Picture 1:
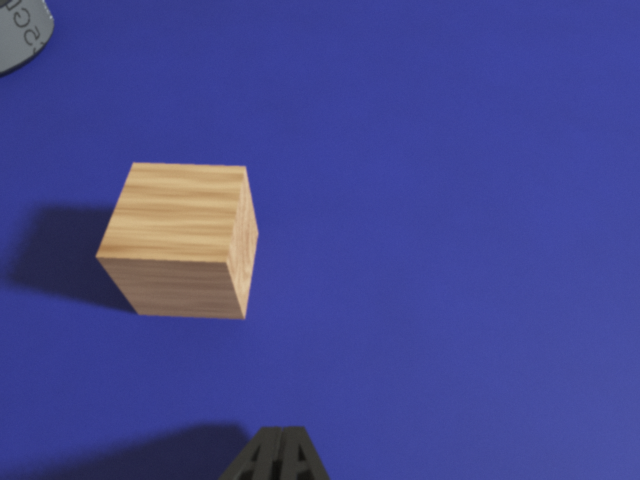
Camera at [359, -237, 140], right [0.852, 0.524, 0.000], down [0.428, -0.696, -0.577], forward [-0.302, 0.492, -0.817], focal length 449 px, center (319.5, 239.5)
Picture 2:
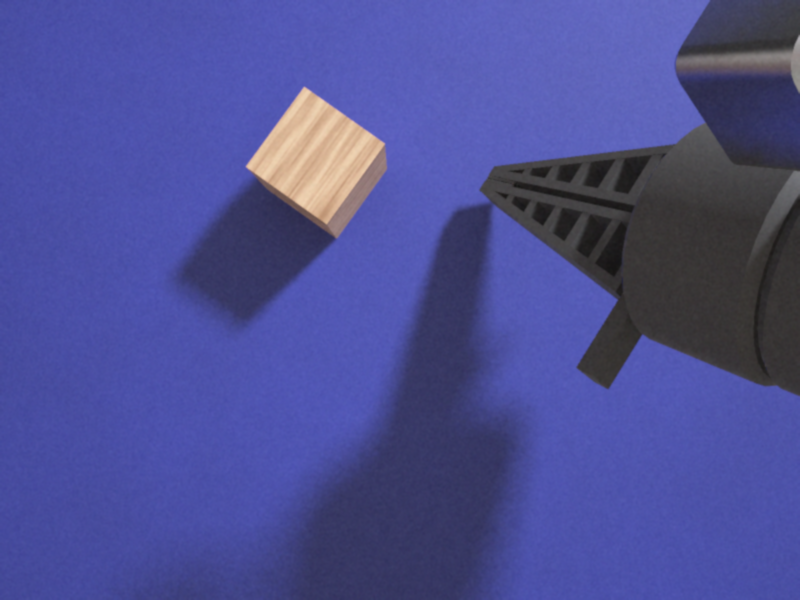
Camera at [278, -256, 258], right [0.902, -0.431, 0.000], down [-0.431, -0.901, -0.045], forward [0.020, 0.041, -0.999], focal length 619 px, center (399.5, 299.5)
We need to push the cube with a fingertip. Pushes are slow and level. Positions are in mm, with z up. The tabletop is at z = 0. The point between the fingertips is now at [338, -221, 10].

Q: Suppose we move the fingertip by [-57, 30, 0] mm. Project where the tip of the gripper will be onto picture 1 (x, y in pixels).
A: [192, 270]

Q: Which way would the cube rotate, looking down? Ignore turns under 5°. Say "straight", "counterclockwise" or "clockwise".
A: straight
